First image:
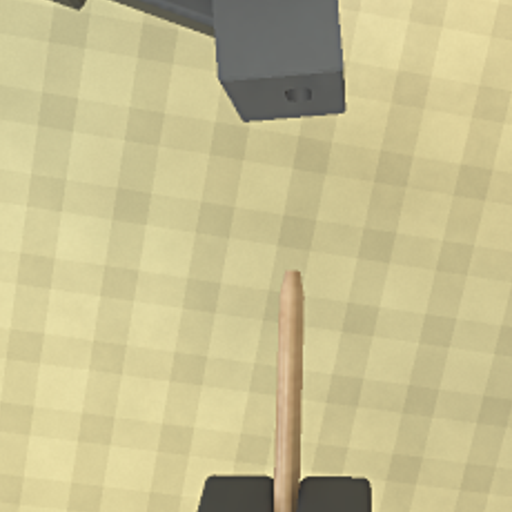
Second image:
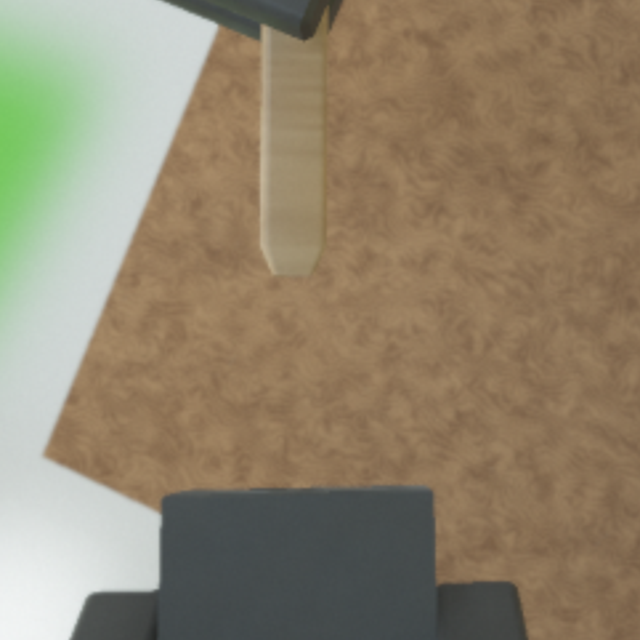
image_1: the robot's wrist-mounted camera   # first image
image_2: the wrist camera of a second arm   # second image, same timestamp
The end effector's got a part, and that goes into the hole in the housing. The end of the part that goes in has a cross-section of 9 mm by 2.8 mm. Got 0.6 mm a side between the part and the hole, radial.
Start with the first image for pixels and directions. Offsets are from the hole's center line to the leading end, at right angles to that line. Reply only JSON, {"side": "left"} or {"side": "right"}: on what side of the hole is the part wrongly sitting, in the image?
{"side": "left"}

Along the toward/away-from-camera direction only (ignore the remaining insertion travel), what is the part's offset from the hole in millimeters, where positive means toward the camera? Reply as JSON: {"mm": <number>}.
{"mm": -1.4}

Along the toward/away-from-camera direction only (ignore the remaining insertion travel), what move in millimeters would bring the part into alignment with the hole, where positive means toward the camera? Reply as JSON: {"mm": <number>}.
{"mm": 1.4}

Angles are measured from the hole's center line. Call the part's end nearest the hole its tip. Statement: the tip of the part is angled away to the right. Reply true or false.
true

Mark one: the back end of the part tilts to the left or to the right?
left
